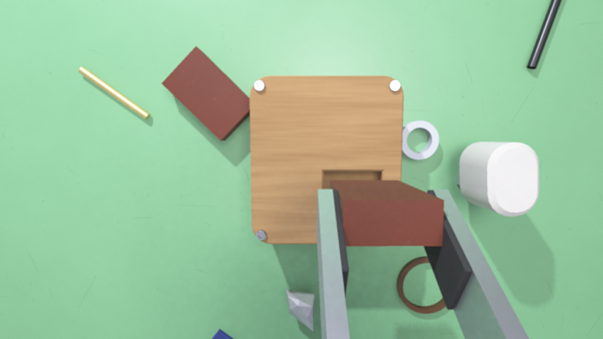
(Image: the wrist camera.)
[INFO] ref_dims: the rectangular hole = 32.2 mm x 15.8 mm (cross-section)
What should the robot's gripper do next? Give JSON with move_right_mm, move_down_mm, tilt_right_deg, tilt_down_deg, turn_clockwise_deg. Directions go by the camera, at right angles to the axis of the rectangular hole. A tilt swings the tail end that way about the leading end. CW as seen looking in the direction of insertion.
{"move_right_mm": 0.0, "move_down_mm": -0.2, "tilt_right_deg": 0, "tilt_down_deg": 0, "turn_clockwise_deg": 0}

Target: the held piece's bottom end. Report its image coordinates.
x=363, y=196

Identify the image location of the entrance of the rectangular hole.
x=352, y=185

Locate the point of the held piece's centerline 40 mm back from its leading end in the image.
x=385, y=216

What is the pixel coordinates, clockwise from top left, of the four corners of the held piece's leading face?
x=329, y=180, x=398, y=180, x=397, y=211, x=329, y=212

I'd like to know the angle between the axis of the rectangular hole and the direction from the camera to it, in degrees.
12°

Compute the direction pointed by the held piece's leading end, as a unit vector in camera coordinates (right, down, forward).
[0.00, -0.10, 0.99]

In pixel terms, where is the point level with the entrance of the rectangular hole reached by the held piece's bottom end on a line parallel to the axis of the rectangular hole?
x=352, y=186

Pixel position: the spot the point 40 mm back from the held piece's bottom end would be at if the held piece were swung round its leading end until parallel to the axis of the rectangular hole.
x=385, y=216

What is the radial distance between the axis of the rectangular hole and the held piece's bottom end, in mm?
0 mm
